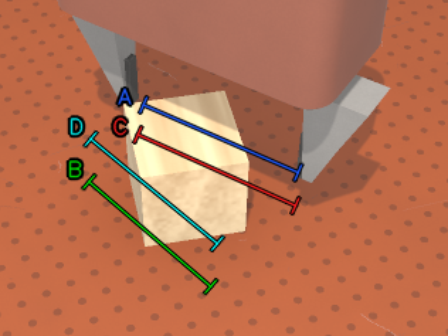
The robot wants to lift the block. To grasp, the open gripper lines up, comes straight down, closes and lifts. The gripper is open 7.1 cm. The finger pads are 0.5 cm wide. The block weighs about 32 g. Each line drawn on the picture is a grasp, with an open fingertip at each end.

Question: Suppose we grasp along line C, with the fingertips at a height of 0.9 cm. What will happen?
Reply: It slips out as the fingers close.
